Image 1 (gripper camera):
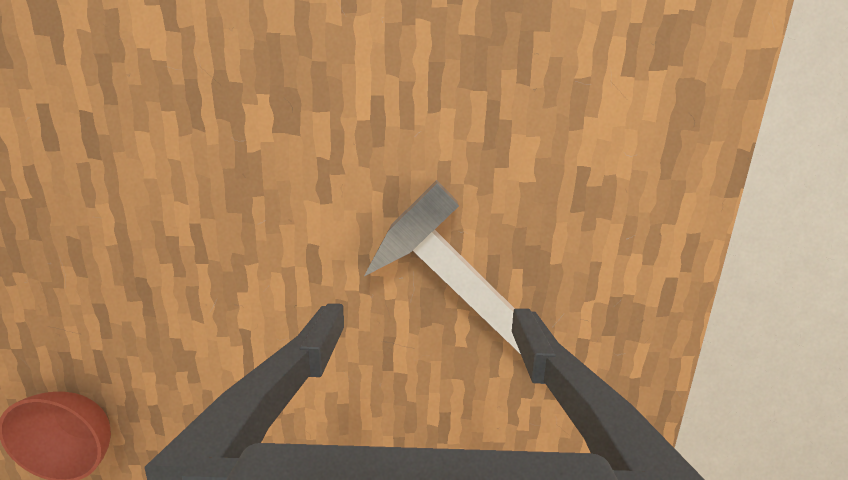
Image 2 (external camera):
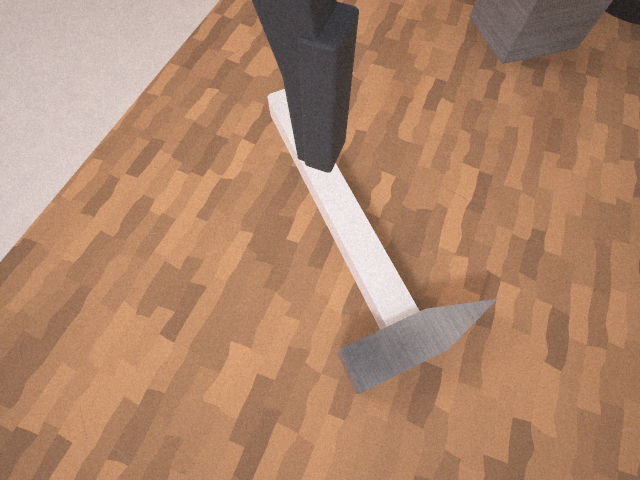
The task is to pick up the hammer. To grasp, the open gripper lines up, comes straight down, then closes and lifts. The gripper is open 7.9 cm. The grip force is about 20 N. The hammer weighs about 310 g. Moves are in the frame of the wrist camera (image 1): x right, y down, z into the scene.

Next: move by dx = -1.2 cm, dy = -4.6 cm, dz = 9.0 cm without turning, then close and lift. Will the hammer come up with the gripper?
No.

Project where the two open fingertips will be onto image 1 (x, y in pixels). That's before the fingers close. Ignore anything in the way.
(354, 226) and (465, 228)

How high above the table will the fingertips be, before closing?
2.6 cm

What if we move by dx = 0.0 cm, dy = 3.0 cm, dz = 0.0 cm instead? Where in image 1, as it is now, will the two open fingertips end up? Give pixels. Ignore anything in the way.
(344, 378) and (512, 383)

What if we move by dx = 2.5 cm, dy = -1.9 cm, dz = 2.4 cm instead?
(399, 271) and (548, 275)
